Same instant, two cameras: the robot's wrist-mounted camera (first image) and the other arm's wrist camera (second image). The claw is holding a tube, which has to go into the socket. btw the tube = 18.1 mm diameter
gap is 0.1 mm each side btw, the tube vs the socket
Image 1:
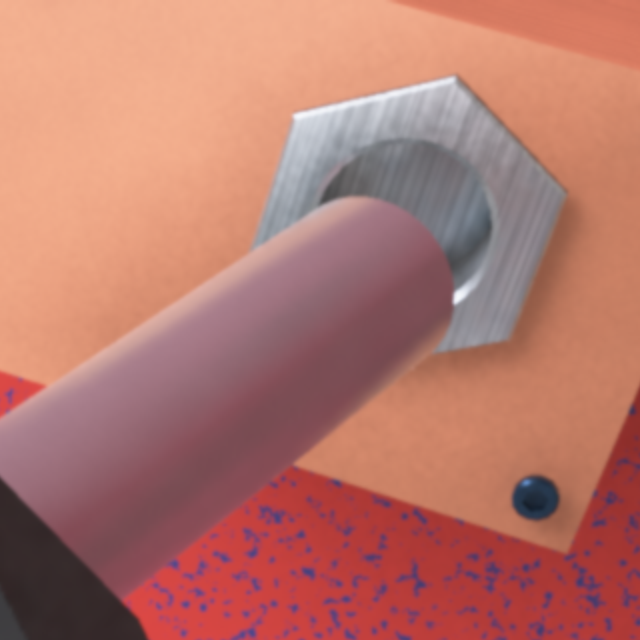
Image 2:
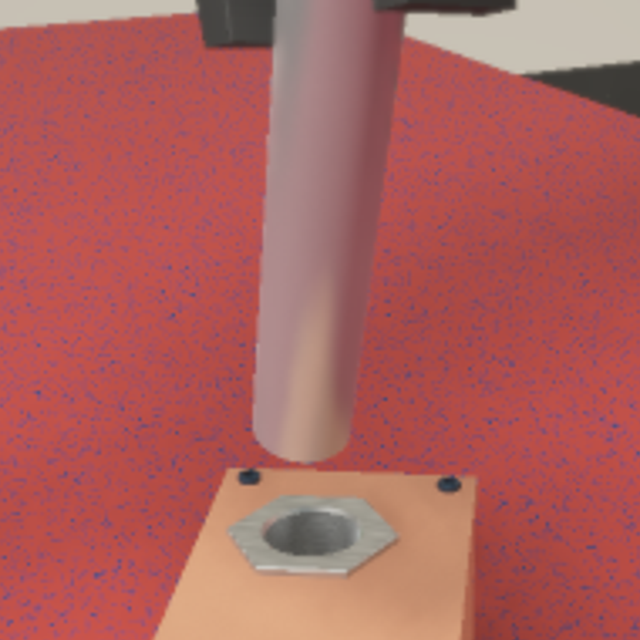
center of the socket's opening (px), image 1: (401, 230)
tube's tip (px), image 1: (367, 285)
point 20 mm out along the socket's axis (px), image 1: (381, 289)
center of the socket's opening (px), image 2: (312, 530)
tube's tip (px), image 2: (301, 426)
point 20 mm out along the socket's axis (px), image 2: (308, 436)
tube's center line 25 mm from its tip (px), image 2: (311, 322)
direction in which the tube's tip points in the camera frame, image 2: [-0.14, 0.61, 0.78]
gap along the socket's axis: 22.5 mm
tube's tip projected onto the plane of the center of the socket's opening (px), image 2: (307, 533)
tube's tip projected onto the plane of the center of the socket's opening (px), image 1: (391, 218)

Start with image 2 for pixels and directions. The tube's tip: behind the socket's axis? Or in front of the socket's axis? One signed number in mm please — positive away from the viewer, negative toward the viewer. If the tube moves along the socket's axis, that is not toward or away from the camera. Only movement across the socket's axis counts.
-1.3

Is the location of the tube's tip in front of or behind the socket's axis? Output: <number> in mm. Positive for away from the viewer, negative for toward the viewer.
-1.3

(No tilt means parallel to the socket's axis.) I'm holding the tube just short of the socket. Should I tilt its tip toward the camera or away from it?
Toward the camera.

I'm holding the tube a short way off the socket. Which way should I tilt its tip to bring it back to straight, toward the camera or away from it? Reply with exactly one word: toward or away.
toward

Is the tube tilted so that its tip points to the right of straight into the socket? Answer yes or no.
no

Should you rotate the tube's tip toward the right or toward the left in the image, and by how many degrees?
Toward the right, 6°

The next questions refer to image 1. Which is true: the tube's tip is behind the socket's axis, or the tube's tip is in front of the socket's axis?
in front
